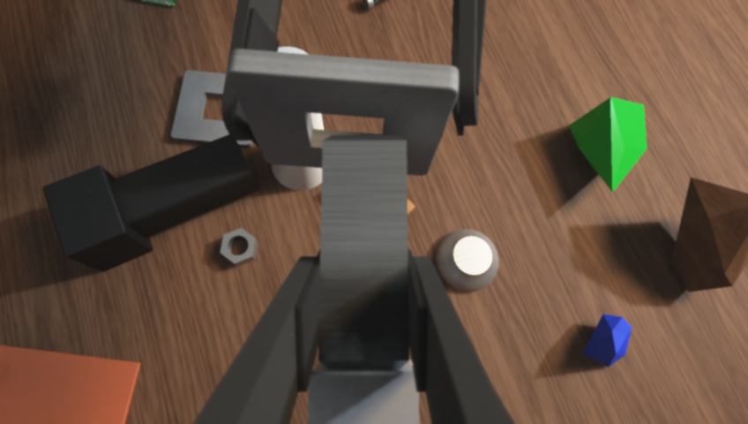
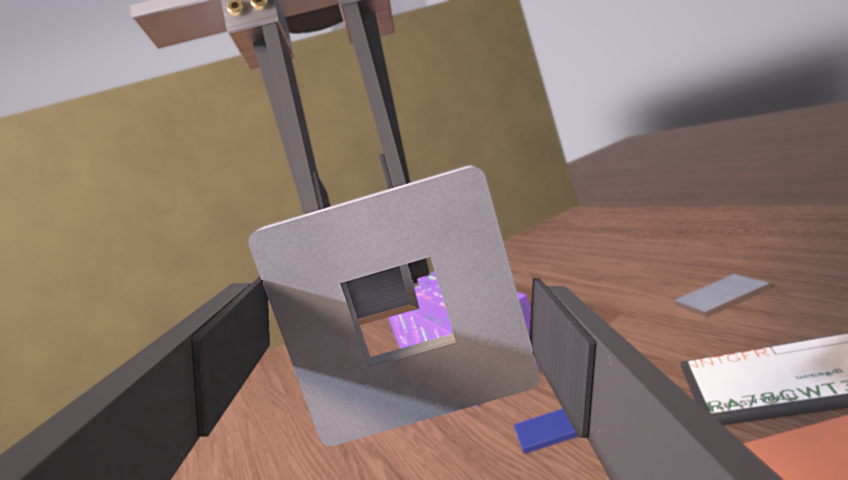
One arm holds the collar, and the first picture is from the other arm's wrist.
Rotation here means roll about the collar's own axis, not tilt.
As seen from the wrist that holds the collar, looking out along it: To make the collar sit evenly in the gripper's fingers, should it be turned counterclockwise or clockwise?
Clockwise
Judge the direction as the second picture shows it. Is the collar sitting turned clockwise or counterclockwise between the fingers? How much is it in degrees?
17° counterclockwise
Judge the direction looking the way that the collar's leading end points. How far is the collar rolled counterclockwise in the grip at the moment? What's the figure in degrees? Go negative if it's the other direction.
17
